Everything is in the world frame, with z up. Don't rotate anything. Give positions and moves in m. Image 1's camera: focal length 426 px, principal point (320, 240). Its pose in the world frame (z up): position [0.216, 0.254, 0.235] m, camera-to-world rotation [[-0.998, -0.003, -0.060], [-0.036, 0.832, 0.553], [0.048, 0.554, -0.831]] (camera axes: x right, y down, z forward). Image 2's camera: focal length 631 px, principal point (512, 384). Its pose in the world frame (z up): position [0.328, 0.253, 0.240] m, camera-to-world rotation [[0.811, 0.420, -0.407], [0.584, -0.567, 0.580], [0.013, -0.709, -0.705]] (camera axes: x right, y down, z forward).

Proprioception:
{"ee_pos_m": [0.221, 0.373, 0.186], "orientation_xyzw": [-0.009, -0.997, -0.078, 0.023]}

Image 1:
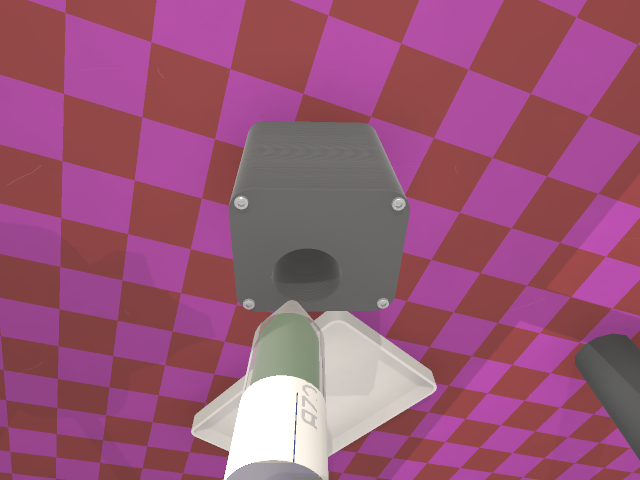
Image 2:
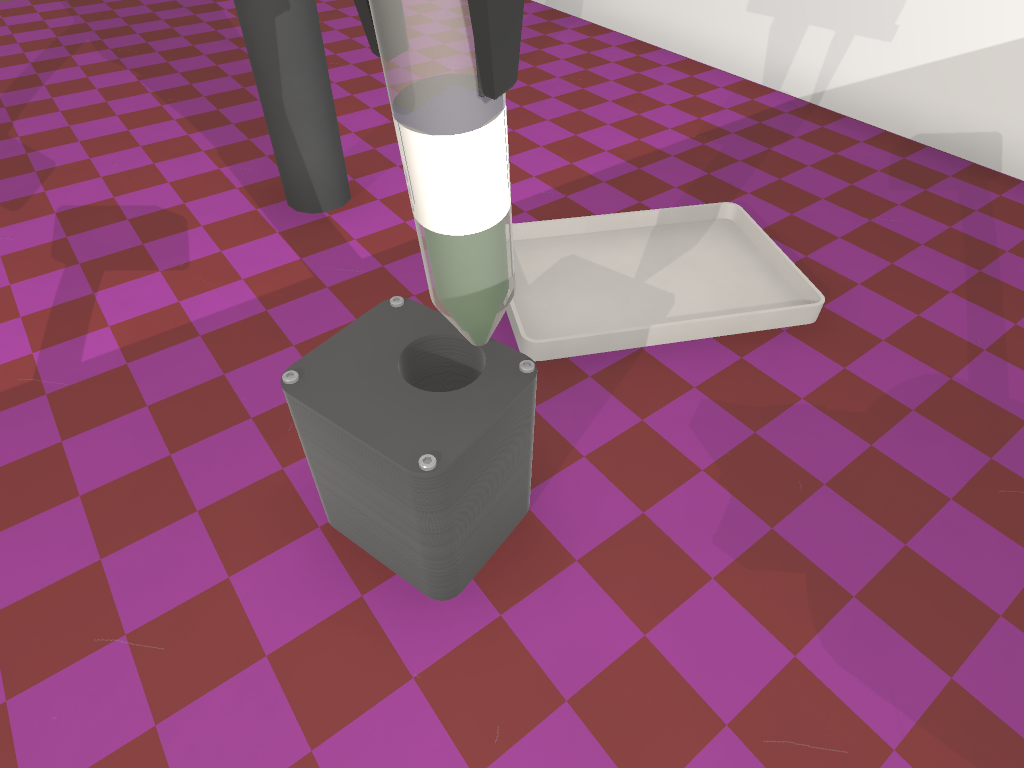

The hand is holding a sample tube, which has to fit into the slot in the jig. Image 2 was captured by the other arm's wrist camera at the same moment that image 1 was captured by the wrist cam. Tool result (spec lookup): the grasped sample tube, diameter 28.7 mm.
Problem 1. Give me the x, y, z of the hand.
[0.221, 0.373, 0.186]
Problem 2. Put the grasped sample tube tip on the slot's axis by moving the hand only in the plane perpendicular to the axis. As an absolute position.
[0.214, 0.359, 0.186]
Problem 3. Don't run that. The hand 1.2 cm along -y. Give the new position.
[0.221, 0.361, 0.186]
